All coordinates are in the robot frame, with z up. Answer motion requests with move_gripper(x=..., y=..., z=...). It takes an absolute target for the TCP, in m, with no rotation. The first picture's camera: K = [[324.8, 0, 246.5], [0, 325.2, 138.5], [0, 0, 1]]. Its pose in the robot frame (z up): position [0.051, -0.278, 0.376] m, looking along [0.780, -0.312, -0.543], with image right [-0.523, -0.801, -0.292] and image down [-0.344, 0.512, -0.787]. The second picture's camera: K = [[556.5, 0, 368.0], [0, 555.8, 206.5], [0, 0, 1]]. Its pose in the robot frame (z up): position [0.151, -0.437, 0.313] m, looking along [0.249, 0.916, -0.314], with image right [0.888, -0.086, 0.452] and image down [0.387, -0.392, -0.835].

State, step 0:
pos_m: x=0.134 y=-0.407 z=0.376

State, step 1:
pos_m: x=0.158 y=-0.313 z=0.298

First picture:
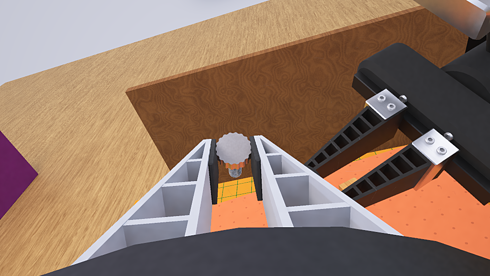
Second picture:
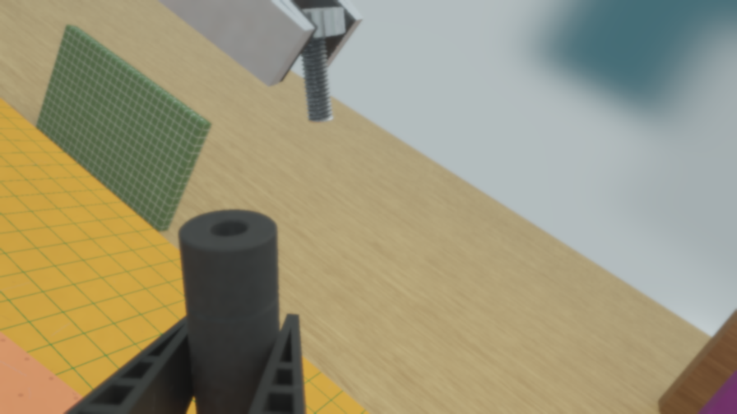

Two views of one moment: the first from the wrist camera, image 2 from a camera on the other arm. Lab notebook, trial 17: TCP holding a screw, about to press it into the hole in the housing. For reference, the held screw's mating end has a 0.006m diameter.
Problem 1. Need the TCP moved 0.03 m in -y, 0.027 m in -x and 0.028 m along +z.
move_gripper(x=0.131, y=-0.343, z=0.326)
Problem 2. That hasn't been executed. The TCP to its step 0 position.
move_gripper(x=0.134, y=-0.407, z=0.376)
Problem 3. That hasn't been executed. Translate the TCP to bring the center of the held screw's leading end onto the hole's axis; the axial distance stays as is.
move_gripper(x=0.142, y=-0.340, z=0.291)
